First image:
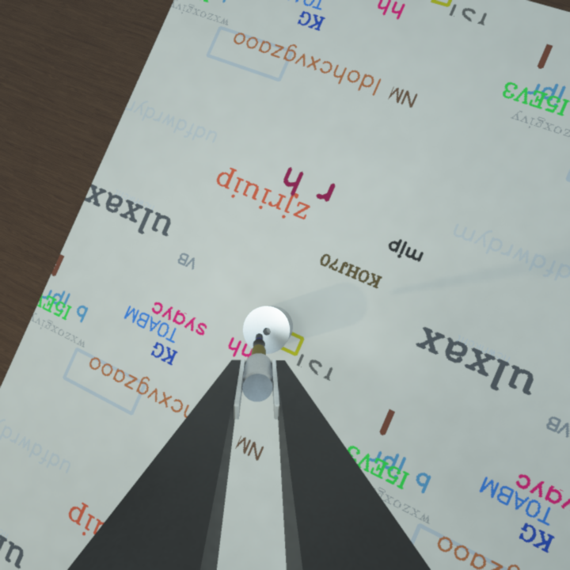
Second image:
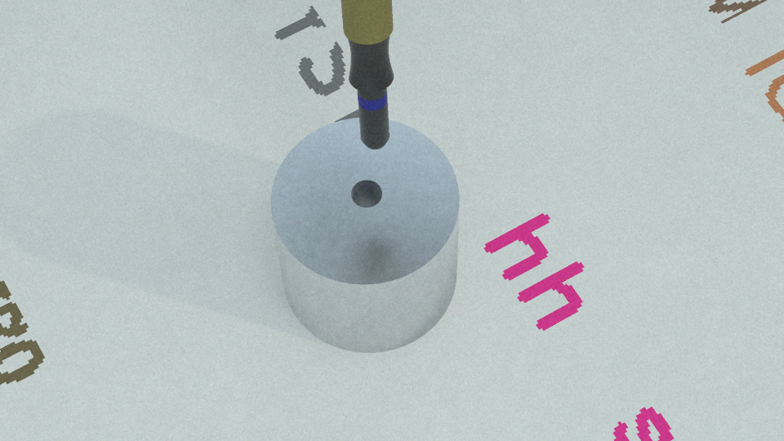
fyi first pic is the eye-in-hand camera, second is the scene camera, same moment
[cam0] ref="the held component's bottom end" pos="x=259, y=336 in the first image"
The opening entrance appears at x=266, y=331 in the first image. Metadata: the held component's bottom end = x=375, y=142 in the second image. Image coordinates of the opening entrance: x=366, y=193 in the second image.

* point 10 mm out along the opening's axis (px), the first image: x=264, y=333
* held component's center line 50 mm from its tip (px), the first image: x=258, y=374
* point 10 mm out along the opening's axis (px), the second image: x=364, y=164
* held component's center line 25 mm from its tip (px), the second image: x=367, y=22
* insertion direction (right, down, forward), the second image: [0.02, 0.46, 0.89]
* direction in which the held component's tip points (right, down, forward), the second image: [0.04, 0.68, 0.73]
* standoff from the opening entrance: 17.7 mm
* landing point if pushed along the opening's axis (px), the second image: x=377, y=194
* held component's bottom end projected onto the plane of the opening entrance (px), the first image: x=264, y=333

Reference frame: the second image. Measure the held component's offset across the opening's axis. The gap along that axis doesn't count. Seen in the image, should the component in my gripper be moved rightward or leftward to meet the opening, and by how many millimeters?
Leftward, 1.9 mm

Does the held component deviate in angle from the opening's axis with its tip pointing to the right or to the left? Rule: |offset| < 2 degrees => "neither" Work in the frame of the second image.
neither

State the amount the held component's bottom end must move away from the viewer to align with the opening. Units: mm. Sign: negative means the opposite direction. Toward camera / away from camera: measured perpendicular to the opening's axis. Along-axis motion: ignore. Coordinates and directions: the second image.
+0.2

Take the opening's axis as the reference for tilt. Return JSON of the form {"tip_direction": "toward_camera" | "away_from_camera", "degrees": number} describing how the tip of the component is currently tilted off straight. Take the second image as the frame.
{"tip_direction": "toward_camera", "degrees": 16}

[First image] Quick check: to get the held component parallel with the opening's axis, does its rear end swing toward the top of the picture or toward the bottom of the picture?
up
